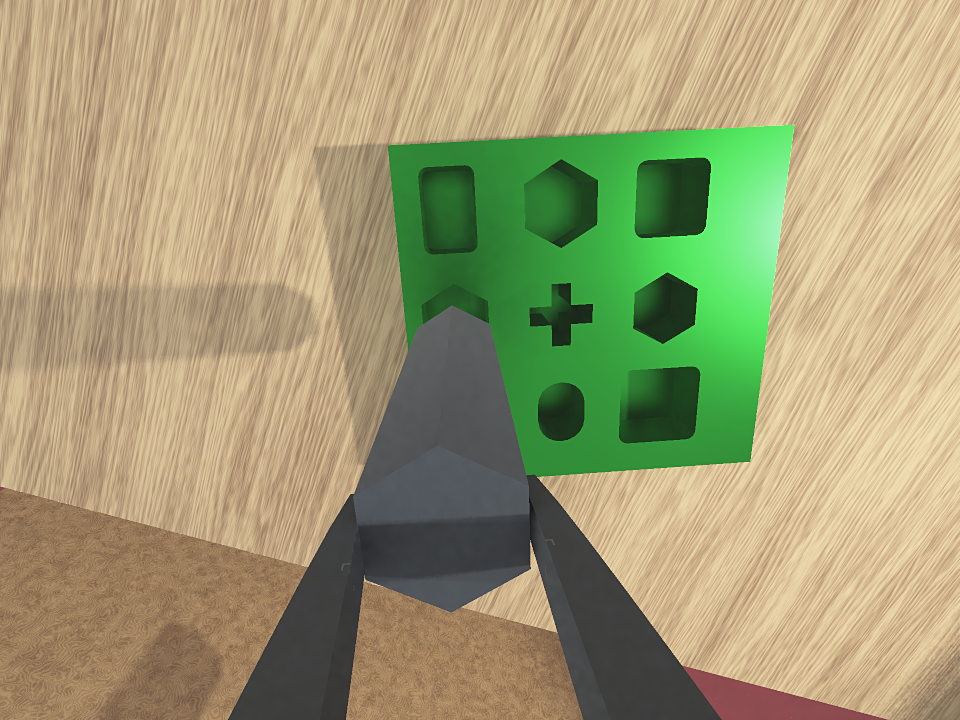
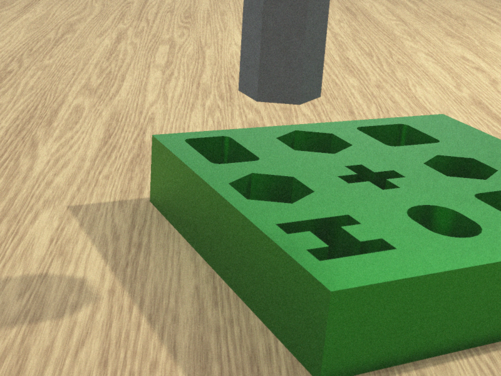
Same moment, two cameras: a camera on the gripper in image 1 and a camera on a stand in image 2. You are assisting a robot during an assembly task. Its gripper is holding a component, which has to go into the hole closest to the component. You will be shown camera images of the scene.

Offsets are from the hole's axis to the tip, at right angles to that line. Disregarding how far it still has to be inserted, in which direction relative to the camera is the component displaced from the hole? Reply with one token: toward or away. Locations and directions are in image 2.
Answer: toward
